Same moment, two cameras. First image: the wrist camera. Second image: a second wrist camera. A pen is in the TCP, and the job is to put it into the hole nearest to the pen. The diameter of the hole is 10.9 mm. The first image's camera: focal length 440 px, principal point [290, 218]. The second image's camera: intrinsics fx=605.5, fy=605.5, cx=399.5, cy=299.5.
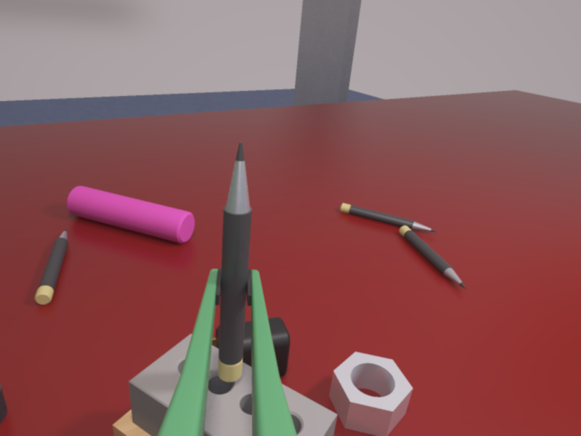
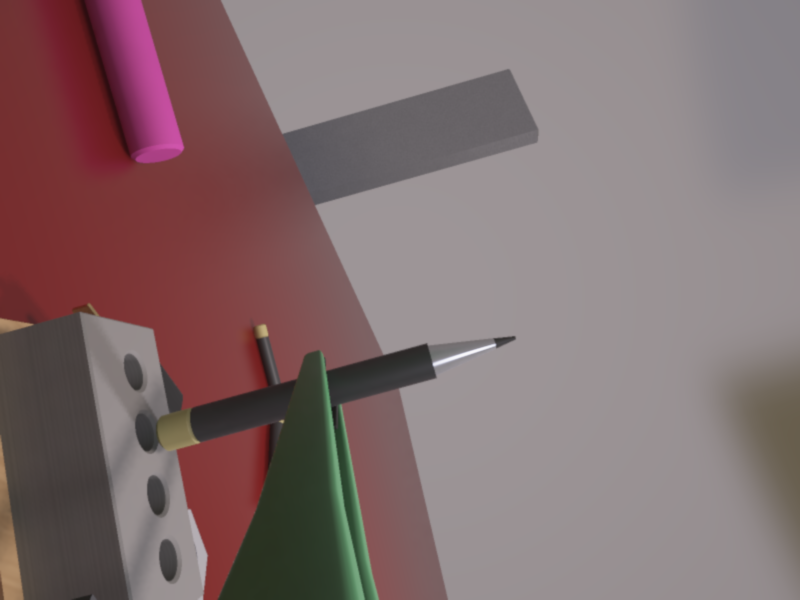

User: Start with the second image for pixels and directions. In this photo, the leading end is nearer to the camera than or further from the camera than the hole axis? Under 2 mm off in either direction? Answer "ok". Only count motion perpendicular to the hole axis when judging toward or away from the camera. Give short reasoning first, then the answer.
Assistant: The second image: leading end at [163, 434], hole at [147, 431]
The first image: leading end at [229, 374], hole at [220, 383]
Let g be the gap along the axis, d the offset away from the second image's camera, and s the offset downward in the second image
s ≈ 1.8 mm
In the second image it looks 3.9 mm out along the axis: 0.89 g + 0.45 d = 3.9
In the first image it looks 4.1 mm across the axis (right is positive): 0.57 d + 0.82 s = 4.1
Solving: g = 2.1 mm, d = 4.6 mm
So: Further
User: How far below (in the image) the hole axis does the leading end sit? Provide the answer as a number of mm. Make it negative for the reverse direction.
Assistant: +1.8
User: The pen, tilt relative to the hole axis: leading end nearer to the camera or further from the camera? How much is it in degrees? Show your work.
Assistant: Leading end at [163, 434]
50 mm back along its center line: [329, 388]
If it were straight, that would be at [329, 388]
The difference has a component of 0.4 px further from the camera
At about 0.64 px/mm, that's 0.4 / 0.64 = 0.6 mm
Its tail end leans asin(0.6 / 50) = 1° that way, so its leading end points nearer to the camera
So: 1° nearer
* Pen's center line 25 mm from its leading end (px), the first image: [232, 329]
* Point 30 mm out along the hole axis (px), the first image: [221, 329]
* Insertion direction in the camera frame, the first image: [-0.09, 0.90, 0.44]
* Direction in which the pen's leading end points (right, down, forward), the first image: [-0.09, 0.90, 0.42]
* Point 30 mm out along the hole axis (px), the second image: [248, 403]
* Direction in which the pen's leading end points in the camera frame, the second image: [-0.96, 0.27, 0.02]
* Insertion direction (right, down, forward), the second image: [-0.96, 0.27, 0.03]
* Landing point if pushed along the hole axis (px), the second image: [156, 435]
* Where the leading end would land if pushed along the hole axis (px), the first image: [229, 378]
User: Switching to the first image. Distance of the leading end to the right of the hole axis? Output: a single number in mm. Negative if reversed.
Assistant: +4.1
